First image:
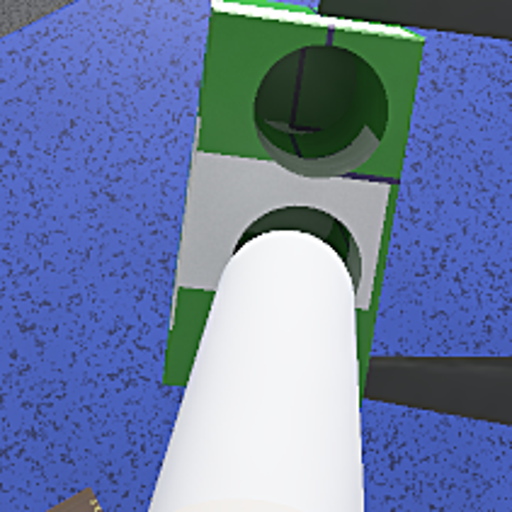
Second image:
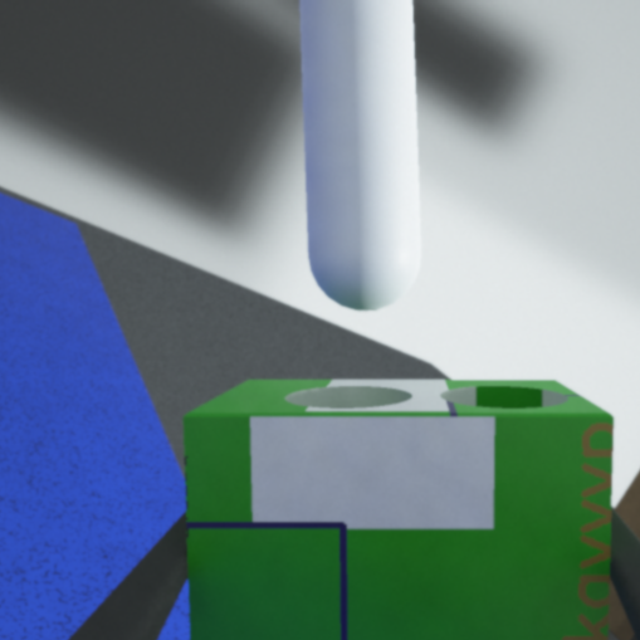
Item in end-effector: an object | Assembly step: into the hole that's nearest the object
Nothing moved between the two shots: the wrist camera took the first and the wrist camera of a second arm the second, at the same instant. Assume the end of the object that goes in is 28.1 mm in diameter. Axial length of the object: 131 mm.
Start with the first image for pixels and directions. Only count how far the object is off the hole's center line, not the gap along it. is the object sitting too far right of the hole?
no
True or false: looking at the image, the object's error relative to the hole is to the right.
False
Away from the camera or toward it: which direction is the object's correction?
Away from the camera.
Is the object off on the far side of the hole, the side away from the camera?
No
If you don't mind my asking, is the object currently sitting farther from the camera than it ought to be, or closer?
closer
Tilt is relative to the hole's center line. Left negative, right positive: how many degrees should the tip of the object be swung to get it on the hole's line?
-6°
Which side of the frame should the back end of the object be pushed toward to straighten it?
Right
